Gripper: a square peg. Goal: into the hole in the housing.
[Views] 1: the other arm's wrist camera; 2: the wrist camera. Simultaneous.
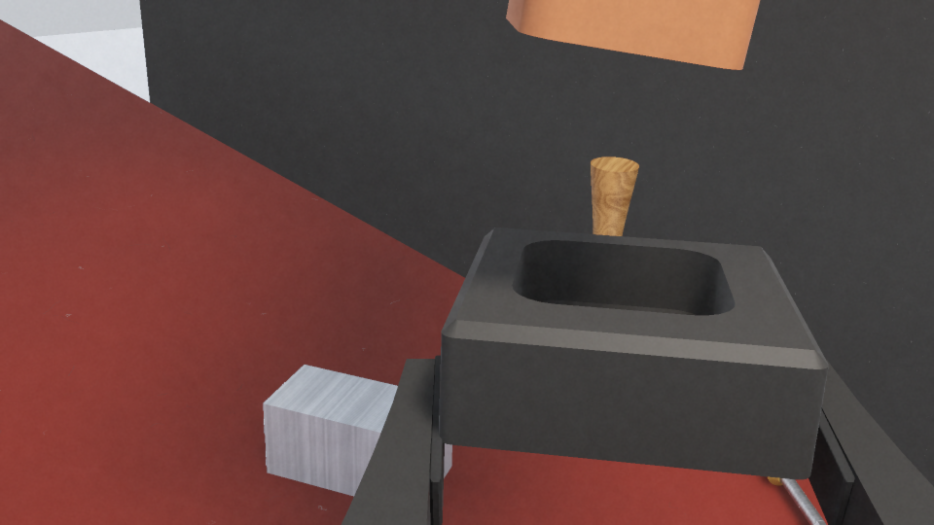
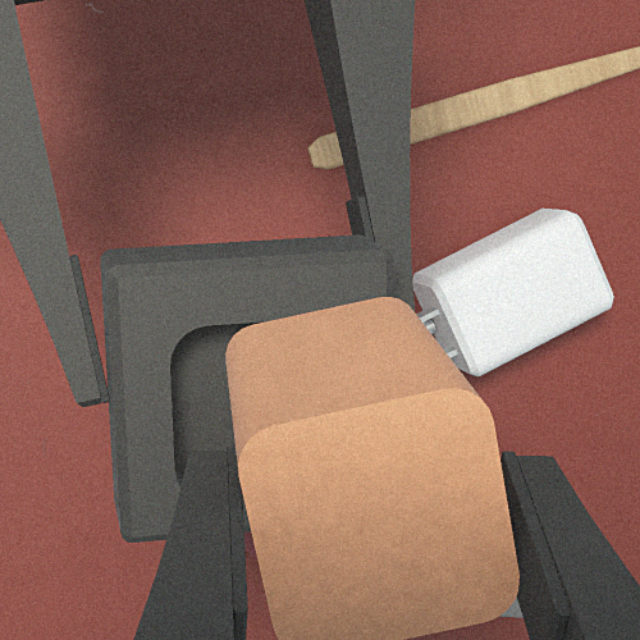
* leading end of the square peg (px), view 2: (334, 403)
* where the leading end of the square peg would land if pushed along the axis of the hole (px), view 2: (283, 343)

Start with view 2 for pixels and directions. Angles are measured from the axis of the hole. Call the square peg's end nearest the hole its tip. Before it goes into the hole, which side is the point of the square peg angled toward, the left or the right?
It's angled toward the right.

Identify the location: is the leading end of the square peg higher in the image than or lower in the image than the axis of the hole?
higher
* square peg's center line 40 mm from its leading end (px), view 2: (379, 521)

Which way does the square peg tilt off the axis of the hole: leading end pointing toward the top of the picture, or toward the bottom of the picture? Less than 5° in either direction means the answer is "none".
none

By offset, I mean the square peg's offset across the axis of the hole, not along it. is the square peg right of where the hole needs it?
yes

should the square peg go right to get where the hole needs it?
no
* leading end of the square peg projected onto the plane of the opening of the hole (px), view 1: (595, 297)
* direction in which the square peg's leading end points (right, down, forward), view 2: [-0.04, -0.25, 0.97]
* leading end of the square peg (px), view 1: (616, 41)
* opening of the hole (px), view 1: (621, 273)
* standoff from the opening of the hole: 32.7 mm
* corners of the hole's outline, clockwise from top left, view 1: (526, 237), (716, 251), (741, 319), (507, 300)
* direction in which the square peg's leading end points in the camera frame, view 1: [-0.16, 0.93, 0.32]

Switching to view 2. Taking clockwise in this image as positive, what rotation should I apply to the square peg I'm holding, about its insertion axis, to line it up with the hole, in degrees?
+10°
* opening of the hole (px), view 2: (263, 411)

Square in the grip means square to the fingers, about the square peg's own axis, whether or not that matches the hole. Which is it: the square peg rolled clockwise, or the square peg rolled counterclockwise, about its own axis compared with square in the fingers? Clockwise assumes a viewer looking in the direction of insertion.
counterclockwise

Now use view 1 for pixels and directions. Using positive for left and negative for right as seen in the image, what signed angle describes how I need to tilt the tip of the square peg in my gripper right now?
-7°

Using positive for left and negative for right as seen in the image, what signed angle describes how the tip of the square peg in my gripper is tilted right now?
7°
